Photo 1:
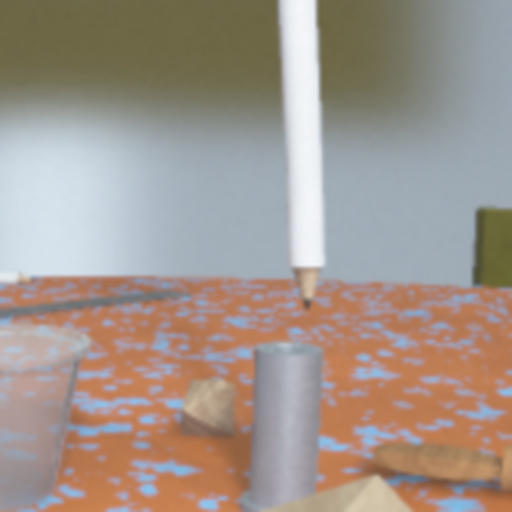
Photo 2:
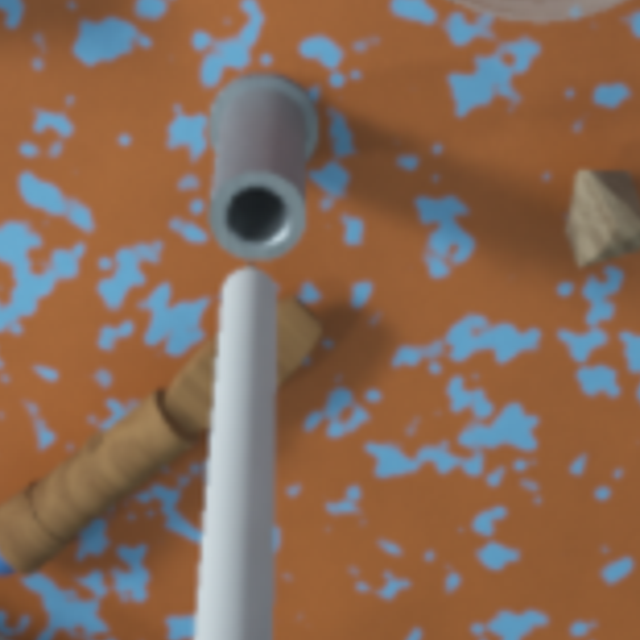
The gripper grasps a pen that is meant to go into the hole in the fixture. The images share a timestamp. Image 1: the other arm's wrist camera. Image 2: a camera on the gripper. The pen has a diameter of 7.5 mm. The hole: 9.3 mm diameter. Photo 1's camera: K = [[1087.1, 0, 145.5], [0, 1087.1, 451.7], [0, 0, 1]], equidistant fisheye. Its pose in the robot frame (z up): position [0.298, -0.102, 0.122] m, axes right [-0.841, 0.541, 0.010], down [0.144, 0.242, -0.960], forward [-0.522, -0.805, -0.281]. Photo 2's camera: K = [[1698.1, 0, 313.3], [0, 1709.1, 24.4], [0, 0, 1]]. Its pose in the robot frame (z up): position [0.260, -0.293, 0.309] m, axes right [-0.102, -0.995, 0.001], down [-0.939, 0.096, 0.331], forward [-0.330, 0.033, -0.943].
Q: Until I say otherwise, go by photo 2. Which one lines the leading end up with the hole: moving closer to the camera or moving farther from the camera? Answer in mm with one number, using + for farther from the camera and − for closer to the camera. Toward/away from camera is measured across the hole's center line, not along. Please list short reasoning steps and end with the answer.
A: Photo 2: leading end at [251, 265], hole at [257, 216]
Photo 1: leading end at [307, 309], hole at [289, 348]
Let g be the gap along the axis, d the offset away from photo 2's camera, and s the offset to the right in photo 2
s ≈ -0.4 mm
In photo 2 it looks 7.1 mm out along the axis: 0.44 g + 0.9 d = 7.1
In photo 1 it looks 8.5 mm out along the axis: 0.98 g + 0.09 d + 0.16 s = 8.5
Solving: g = 8.4 mm, d = 3.8 mm
Final answer: -3.8

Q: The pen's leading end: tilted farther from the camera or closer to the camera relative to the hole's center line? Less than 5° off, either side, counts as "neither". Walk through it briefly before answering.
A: If it were straight, the pen would be seen about 27° from end-on
It's seen about 24° from end-on
Its tail end leans 27 - 24 = 3° closer to the camera, so its leading end points farther from the camera
Final answer: neither

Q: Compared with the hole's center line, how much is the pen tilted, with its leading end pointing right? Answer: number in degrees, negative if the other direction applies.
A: -1
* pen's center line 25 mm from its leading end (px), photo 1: [304, 190]
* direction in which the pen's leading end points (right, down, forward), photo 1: [0.05, 0.95, 0.29]
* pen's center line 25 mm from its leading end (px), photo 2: [247, 344]
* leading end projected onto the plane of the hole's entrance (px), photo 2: [252, 239]
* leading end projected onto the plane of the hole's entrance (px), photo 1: [305, 347]
